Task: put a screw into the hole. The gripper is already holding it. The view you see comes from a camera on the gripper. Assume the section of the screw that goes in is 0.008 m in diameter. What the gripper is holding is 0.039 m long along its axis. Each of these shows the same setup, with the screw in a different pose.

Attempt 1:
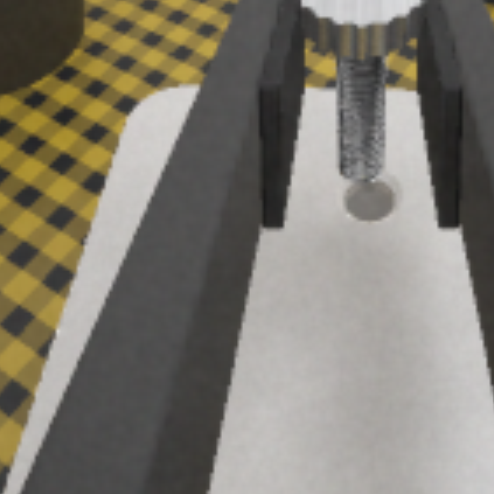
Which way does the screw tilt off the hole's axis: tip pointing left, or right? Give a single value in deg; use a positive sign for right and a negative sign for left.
0
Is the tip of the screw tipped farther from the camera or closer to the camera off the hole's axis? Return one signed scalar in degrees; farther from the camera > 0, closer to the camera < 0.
-3
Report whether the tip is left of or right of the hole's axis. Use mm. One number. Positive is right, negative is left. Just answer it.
-1.5
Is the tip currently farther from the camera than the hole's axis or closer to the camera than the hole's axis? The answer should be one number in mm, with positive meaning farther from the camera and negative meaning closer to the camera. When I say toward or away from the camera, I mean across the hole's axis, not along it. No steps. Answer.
-6.0

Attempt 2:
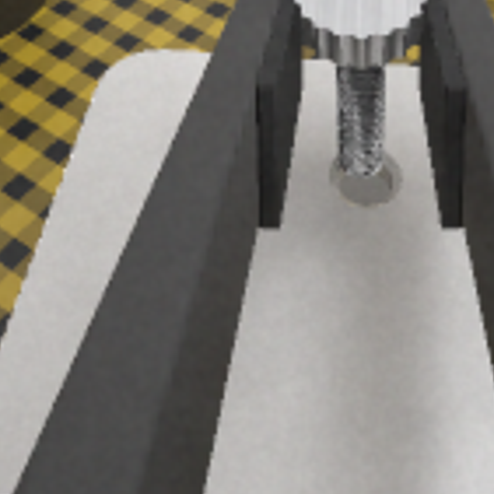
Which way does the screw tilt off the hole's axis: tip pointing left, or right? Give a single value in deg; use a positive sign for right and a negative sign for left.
4
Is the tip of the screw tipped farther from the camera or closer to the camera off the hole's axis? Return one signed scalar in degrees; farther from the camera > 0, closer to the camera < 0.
0
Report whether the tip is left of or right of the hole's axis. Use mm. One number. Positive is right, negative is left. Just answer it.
-1.1
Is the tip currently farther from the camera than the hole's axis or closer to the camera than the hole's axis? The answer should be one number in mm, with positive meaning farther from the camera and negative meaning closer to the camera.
2.8

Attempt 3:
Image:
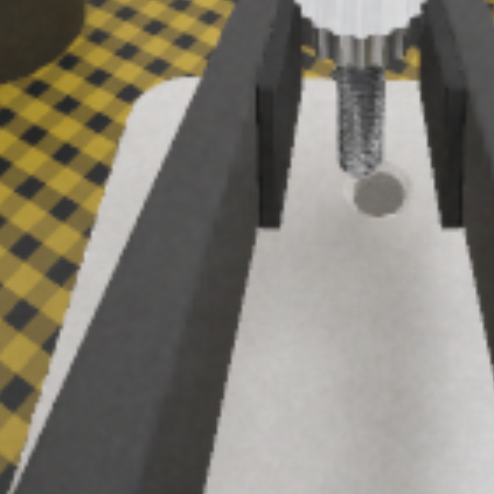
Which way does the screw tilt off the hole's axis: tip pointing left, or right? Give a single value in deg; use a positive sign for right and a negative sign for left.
0
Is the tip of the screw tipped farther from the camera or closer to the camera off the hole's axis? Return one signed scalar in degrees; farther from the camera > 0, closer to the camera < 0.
0
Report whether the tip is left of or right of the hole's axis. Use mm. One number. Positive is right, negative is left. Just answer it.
-3.2
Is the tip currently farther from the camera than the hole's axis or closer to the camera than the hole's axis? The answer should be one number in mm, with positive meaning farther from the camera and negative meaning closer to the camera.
-2.7

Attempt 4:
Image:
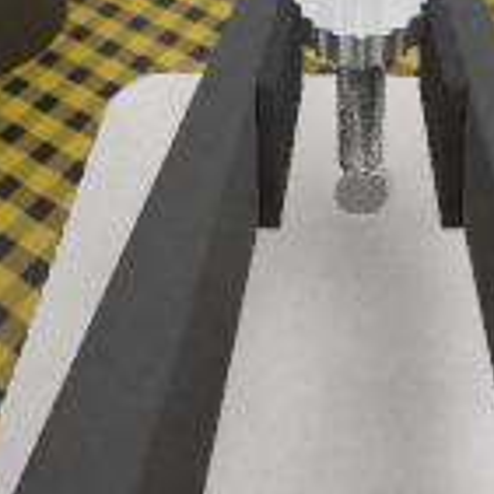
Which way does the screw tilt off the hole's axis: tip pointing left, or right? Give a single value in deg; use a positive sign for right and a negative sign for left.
0
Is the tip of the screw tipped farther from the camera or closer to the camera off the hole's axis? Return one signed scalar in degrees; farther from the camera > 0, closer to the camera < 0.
0
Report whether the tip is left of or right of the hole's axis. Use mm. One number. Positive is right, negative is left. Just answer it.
0.0
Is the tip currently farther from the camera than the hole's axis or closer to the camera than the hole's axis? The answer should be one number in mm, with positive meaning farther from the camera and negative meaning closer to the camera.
0.0

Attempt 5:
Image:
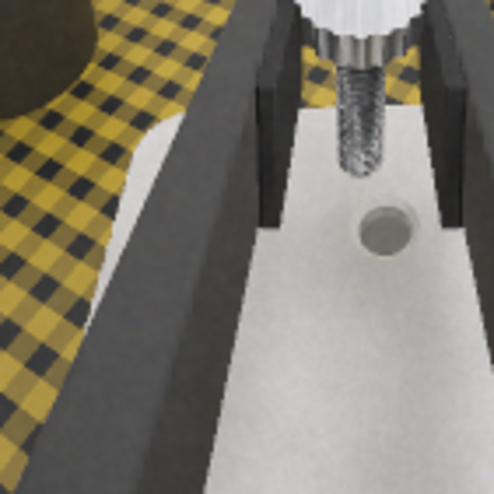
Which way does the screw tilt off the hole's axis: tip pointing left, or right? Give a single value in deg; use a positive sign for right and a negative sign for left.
-5
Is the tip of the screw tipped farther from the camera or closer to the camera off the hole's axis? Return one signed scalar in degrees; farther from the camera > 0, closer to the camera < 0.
-3
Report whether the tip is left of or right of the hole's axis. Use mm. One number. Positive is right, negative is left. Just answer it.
-2.6
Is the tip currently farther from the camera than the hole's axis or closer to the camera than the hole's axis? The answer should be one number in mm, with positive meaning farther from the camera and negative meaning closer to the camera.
4.8

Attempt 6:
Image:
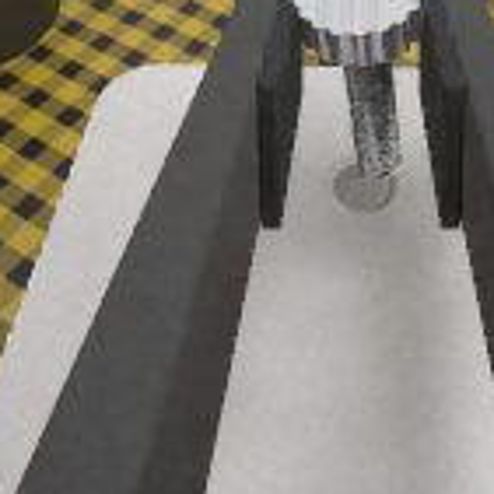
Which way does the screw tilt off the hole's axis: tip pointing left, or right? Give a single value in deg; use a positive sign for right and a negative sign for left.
5
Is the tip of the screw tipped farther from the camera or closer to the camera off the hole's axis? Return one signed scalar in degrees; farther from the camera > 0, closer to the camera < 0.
0
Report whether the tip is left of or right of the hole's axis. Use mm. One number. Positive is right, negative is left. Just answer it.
3.0
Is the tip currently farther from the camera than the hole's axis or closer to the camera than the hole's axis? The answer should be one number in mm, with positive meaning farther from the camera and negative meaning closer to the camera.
3.1

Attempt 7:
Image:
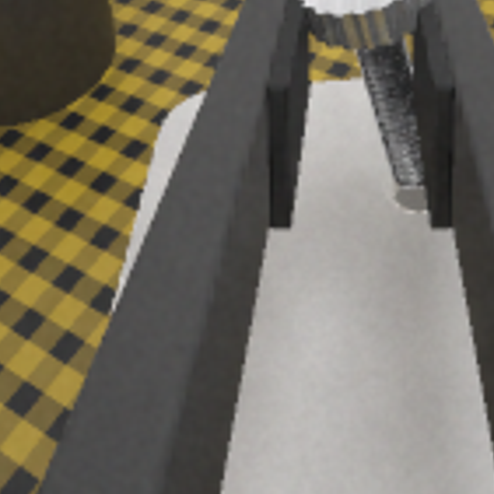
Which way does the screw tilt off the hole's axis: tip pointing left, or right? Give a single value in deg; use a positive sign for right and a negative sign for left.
7
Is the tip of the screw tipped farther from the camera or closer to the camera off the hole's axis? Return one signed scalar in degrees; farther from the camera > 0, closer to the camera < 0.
-8
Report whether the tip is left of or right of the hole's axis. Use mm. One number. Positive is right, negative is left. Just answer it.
-0.4
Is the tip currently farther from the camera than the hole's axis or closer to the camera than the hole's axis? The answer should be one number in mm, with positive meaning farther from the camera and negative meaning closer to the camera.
-3.9

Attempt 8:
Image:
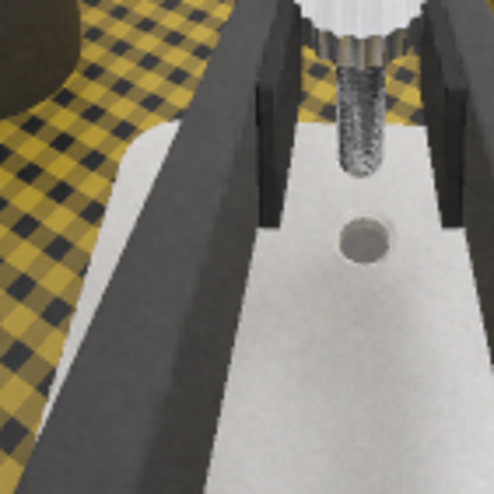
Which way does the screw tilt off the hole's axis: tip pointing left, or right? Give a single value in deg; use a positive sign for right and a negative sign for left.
0
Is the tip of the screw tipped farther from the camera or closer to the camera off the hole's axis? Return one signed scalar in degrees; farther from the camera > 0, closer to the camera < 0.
0
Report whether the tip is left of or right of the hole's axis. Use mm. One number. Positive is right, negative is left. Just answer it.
-0.6
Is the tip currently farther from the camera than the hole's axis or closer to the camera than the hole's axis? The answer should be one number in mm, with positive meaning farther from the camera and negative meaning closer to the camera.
0.3
